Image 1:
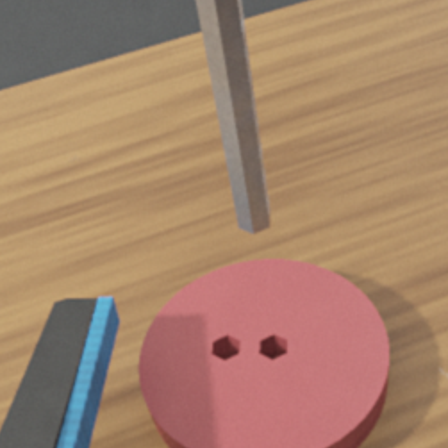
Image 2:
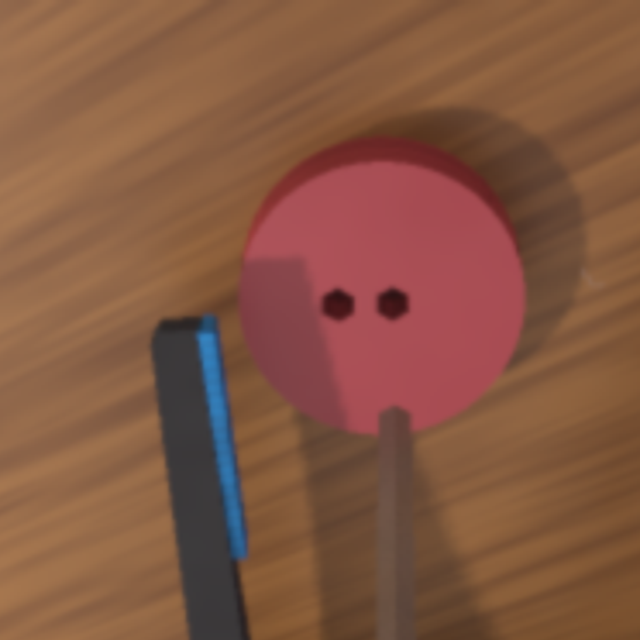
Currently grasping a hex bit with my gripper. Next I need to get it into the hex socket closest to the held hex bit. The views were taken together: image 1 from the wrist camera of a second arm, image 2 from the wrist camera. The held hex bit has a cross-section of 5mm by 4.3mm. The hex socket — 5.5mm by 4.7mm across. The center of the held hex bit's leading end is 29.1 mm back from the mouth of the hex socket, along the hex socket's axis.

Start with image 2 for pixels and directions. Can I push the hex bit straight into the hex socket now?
Yes. It's lined up and straight, so guide it straight in.
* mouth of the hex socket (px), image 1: (273, 346)
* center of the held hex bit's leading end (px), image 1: (255, 222)
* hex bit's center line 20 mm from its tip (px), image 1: (235, 100)
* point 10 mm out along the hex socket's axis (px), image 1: (267, 309)
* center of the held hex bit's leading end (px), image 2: (395, 420)
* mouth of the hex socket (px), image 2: (392, 304)
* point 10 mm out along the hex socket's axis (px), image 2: (393, 341)
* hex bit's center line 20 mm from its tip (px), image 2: (395, 515)
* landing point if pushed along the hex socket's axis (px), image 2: (393, 303)
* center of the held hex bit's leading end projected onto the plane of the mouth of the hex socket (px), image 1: (274, 346)
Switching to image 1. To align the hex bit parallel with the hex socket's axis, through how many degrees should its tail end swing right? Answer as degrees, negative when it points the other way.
0
